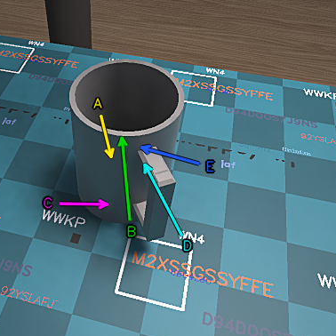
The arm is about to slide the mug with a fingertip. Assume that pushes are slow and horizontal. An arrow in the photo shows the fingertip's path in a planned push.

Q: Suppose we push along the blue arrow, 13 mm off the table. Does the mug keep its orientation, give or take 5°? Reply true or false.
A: false
